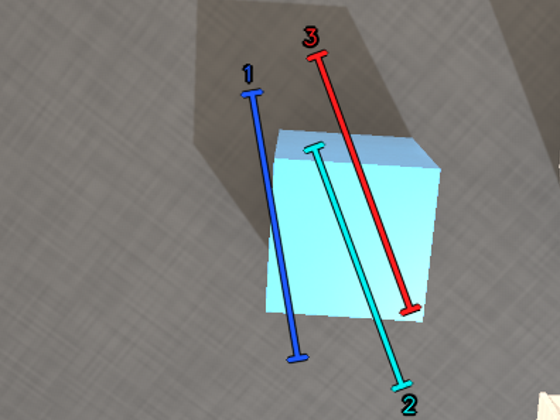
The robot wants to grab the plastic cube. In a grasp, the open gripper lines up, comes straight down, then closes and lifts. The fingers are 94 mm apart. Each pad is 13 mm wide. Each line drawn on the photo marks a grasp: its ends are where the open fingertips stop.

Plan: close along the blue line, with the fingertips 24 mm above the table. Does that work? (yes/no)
yes
